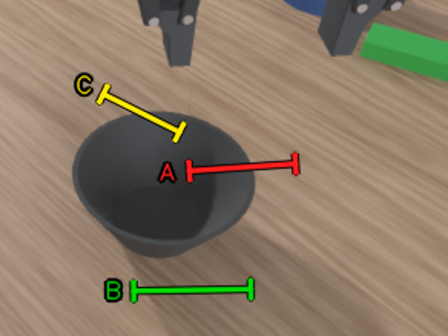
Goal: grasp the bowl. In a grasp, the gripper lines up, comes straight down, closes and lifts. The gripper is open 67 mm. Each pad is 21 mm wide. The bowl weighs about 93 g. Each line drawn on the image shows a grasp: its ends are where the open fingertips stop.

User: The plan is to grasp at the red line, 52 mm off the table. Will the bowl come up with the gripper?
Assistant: No.
